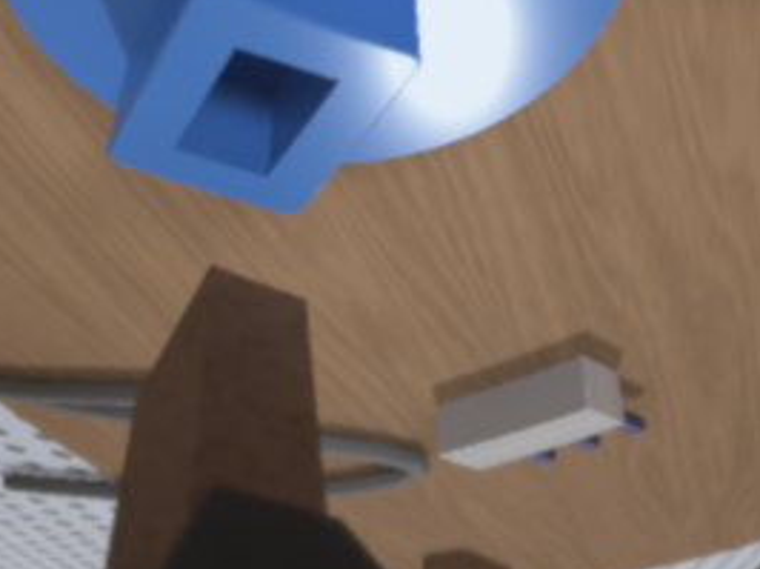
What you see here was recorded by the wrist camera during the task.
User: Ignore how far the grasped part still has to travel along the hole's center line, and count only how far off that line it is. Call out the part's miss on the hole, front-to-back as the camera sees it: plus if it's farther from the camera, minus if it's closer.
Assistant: +2 mm
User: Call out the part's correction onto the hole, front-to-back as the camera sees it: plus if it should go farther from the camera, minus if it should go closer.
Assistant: -2 mm
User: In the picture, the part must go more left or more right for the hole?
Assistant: More right
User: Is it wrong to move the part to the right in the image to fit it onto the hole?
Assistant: No
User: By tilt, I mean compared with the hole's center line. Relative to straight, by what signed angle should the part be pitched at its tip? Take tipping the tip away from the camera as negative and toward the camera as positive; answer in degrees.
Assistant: +30°
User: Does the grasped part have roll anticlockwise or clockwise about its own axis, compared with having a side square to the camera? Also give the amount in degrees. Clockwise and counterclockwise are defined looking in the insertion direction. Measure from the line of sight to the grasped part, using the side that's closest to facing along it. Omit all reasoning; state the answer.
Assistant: 21° clockwise
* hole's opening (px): (252, 117)
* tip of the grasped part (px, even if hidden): (219, 346)
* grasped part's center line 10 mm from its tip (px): (215, 414)
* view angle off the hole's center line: 51°
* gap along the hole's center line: 26 mm
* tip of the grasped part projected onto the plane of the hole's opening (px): (244, 126)
